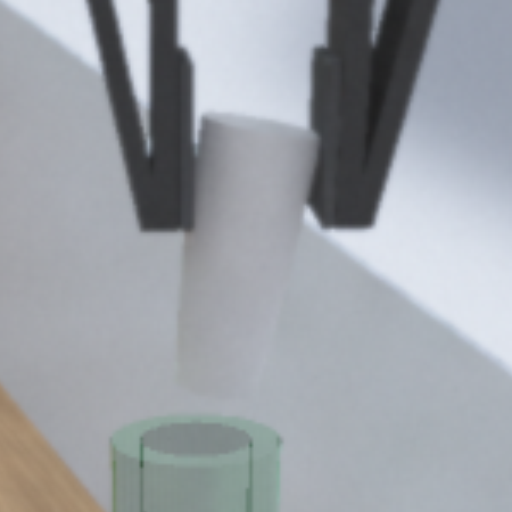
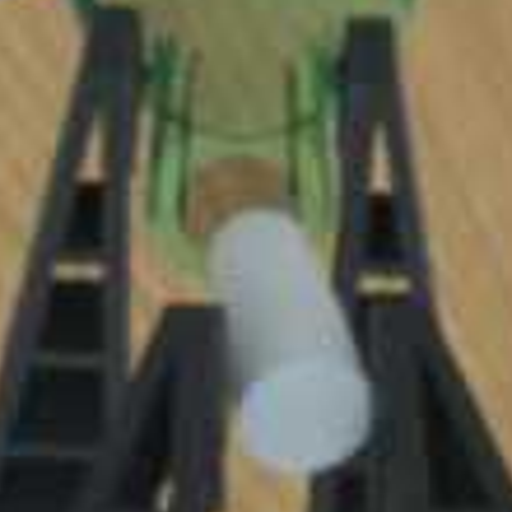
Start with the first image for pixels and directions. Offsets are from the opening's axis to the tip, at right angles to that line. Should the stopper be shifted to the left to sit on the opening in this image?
Yes
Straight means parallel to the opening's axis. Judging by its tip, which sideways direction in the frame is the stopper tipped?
Left
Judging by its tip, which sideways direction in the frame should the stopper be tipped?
Right
